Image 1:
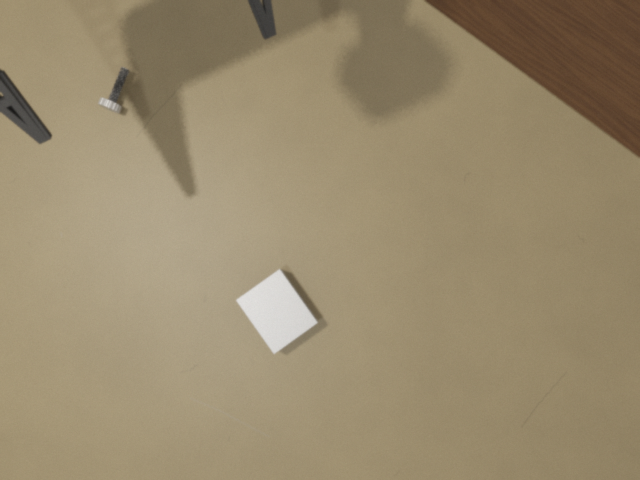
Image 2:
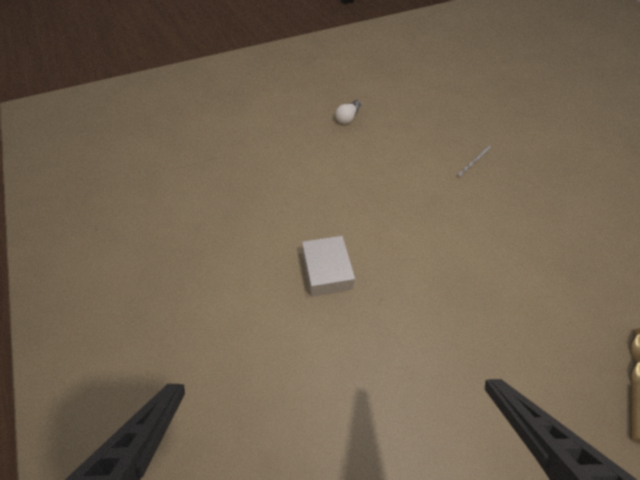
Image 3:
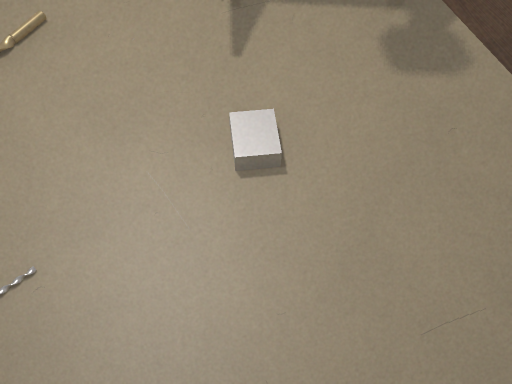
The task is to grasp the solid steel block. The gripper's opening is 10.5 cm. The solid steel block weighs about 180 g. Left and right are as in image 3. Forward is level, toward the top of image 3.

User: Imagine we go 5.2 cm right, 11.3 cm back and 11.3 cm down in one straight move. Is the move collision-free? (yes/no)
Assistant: no
